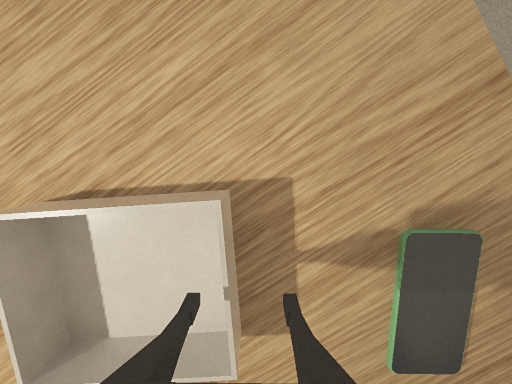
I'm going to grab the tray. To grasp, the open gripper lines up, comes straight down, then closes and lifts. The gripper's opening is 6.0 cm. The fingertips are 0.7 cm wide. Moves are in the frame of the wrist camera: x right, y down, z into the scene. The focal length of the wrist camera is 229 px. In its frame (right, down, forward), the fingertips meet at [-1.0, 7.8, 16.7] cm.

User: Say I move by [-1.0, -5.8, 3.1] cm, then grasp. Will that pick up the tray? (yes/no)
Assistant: yes

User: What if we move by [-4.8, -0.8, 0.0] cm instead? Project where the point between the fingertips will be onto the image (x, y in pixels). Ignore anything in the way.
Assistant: [175, 287]

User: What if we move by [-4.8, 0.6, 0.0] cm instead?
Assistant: [175, 307]

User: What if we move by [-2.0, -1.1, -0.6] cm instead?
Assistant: [212, 287]

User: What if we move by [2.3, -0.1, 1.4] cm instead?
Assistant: [271, 290]

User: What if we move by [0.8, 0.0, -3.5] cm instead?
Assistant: [251, 327]

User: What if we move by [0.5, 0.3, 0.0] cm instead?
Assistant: [248, 303]

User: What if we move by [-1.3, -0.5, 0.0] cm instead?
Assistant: [223, 292]
